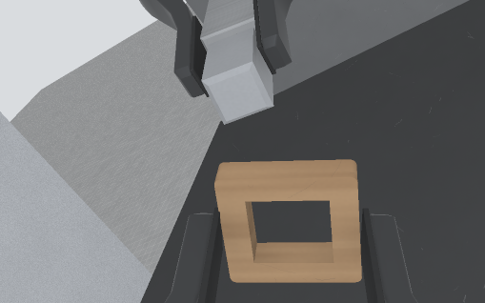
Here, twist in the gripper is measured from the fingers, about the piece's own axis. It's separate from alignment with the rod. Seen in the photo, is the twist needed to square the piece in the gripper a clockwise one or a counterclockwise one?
It's a clockwise twist.
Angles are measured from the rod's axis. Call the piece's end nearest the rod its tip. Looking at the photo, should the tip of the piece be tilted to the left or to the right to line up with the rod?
To the left.
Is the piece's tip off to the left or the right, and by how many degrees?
The right, 6°
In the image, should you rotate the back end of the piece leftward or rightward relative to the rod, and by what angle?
Rightward, 6°
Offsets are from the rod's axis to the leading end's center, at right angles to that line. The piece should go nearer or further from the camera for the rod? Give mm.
Nearer, 8.5 mm.
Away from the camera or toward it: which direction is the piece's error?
Away from the camera.
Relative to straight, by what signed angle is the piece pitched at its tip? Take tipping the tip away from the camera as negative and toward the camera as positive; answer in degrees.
+4°
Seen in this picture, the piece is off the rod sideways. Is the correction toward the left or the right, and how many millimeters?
Toward the left, 10.5 mm
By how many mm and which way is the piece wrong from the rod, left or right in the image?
10.5 mm right
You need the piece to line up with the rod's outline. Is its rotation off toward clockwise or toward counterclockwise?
It's off toward clockwise.
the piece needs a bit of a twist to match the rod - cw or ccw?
ccw
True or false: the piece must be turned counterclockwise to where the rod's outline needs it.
True
